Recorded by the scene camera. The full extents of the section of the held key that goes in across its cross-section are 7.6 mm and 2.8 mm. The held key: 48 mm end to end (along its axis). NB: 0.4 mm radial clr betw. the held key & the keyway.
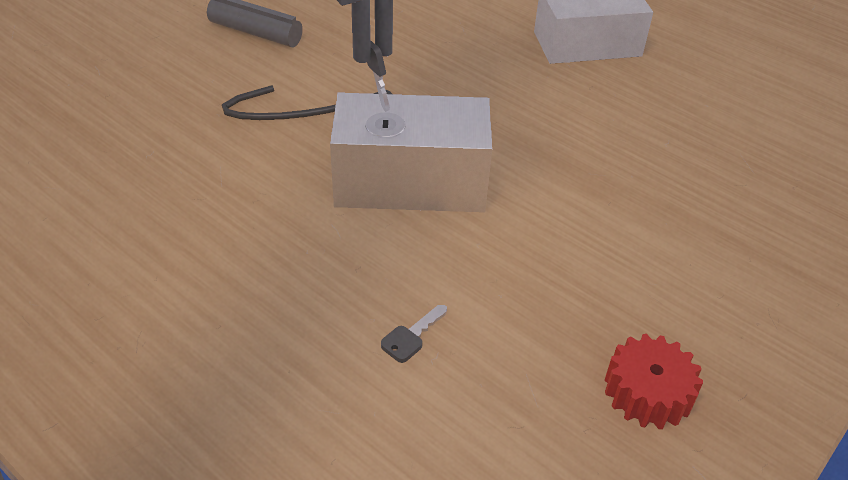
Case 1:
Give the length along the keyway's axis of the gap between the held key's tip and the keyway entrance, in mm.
8.3 mm

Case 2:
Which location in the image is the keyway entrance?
[385, 124]

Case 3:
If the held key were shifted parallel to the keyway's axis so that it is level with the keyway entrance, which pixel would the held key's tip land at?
[386, 120]

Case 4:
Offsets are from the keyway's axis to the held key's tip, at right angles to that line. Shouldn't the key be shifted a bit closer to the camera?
Yes

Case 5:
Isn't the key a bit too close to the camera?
No

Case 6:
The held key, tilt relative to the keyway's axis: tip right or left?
Right

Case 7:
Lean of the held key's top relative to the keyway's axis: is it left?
Yes

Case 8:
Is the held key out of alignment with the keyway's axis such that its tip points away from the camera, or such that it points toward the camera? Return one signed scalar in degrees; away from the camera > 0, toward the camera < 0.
-3

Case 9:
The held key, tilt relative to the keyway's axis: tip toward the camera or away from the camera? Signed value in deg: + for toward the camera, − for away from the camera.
3

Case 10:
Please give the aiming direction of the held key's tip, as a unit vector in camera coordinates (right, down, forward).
[0.17, 0.72, 0.67]

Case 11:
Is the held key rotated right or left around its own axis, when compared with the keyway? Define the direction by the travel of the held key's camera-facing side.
Right

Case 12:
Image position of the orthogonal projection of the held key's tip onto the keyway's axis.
[385, 113]

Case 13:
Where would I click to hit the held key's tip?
[386, 110]
